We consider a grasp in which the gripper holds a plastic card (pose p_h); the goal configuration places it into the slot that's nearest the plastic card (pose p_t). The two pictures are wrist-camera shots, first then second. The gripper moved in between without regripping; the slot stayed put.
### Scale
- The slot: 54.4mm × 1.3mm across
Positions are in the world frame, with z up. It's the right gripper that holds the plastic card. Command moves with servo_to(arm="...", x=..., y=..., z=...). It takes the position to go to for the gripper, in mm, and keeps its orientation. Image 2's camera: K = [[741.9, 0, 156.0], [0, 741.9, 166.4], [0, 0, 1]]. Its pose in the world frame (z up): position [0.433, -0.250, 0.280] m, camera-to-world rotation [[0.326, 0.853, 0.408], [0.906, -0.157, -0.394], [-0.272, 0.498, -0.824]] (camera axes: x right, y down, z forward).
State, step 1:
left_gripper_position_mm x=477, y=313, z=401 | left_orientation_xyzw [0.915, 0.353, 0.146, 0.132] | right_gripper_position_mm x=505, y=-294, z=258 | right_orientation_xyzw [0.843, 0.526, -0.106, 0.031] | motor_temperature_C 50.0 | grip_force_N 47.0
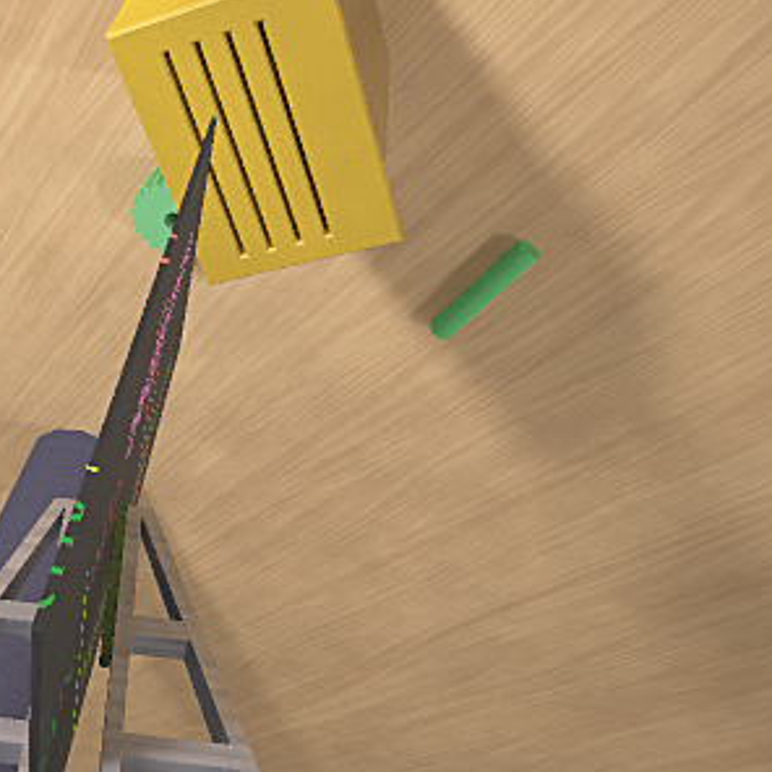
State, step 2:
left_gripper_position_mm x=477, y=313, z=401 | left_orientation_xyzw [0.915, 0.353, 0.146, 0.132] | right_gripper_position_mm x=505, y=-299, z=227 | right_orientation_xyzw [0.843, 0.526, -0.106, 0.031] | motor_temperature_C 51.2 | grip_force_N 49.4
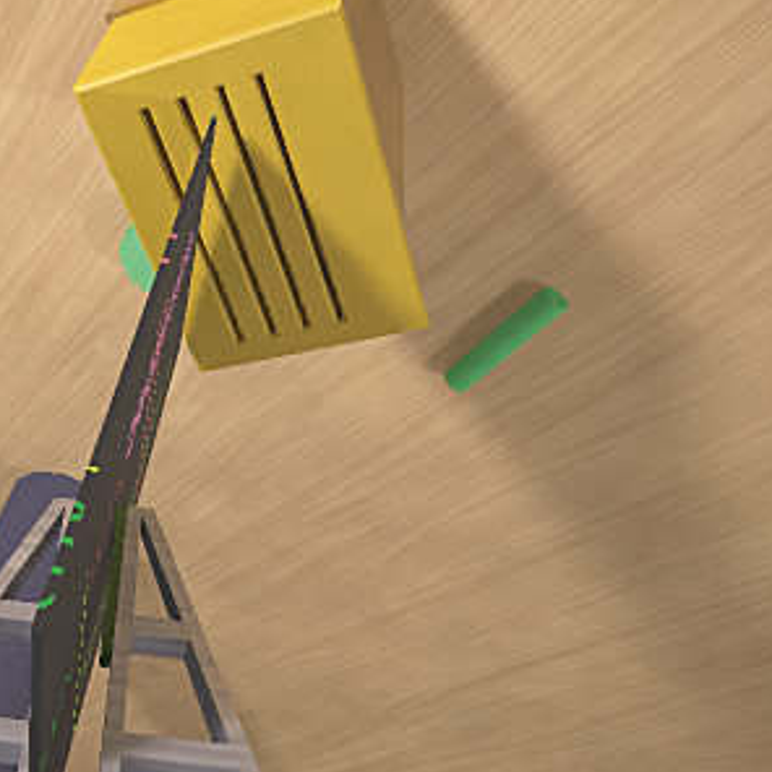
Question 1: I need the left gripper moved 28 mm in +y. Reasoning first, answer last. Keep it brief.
Now at x=477, y=313, z=401
Move by x=0, y=28, z=0
x: 477 + 0 = 477
y: 313 + 28 = 341
z: 401 + 0 = 401
Final answer: servo_to(arm="left", x=477, y=341, z=401)
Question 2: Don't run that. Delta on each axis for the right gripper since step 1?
x=0, y=-5, z=-31
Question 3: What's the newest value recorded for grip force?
49.4 N
